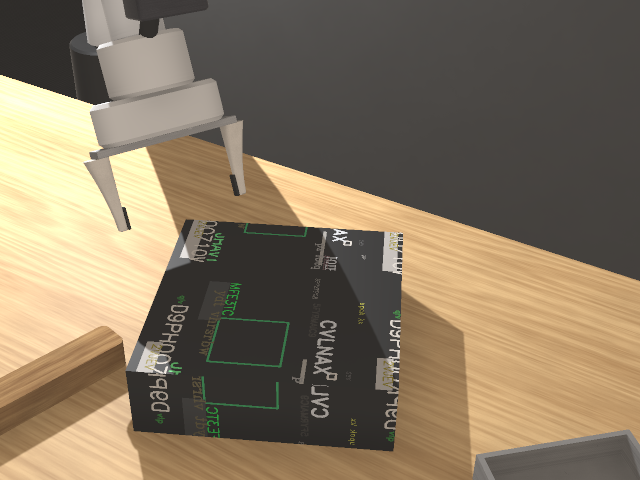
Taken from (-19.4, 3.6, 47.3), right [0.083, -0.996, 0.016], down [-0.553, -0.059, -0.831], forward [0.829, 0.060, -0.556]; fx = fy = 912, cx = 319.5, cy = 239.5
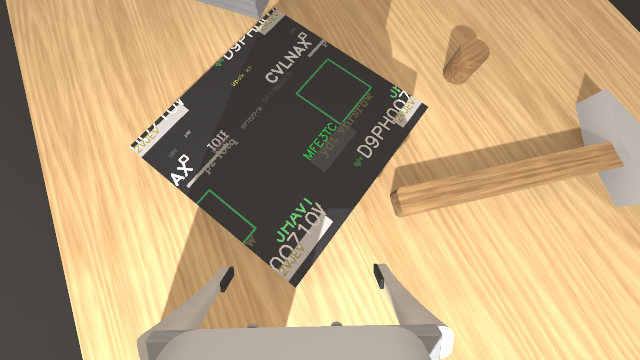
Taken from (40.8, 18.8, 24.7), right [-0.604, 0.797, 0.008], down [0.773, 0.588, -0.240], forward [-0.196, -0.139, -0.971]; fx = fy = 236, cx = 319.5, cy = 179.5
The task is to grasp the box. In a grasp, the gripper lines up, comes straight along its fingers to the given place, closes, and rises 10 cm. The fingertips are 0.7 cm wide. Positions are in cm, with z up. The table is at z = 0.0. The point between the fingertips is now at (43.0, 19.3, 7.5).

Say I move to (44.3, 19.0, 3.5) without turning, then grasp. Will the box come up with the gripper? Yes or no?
No

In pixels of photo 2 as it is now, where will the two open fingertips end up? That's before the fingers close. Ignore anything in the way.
(237, 275) and (351, 273)

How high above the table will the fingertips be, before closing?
3.5 cm
